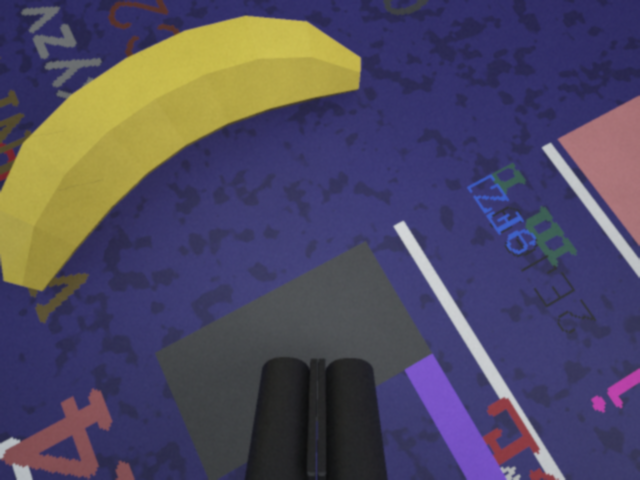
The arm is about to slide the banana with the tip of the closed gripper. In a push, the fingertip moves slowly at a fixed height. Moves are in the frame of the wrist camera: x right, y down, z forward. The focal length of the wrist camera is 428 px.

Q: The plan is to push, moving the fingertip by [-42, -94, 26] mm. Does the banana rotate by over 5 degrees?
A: Yes

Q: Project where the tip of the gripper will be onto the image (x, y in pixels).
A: [192, 63]
